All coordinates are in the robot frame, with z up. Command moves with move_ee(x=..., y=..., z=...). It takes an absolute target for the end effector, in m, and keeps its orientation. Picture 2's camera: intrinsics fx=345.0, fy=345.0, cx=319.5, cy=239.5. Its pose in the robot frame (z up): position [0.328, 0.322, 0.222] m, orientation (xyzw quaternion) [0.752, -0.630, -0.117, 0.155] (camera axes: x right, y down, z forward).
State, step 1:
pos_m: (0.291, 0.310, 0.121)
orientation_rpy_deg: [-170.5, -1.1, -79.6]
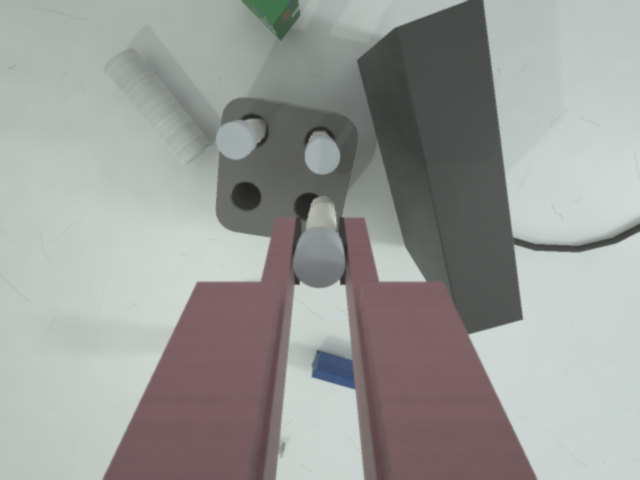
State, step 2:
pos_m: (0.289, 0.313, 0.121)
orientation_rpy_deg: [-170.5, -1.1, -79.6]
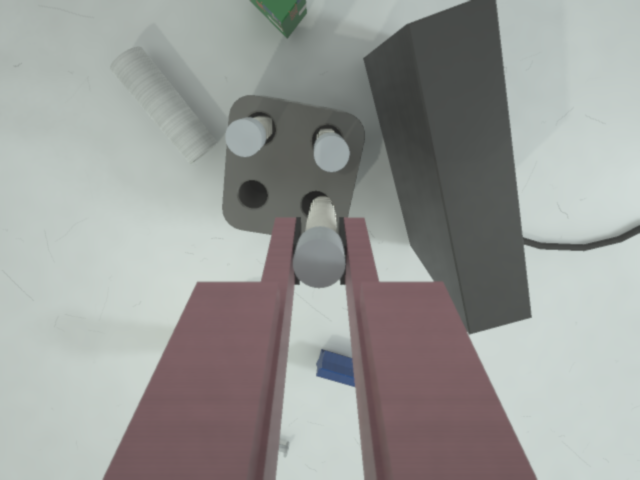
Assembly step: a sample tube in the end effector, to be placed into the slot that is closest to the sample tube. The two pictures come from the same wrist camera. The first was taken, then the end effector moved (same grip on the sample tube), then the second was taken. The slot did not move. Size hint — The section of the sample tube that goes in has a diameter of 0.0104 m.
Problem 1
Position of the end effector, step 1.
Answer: (0.291, 0.310, 0.121)
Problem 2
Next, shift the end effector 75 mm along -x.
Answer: move_ee(x=0.214, y=0.313, z=0.121)
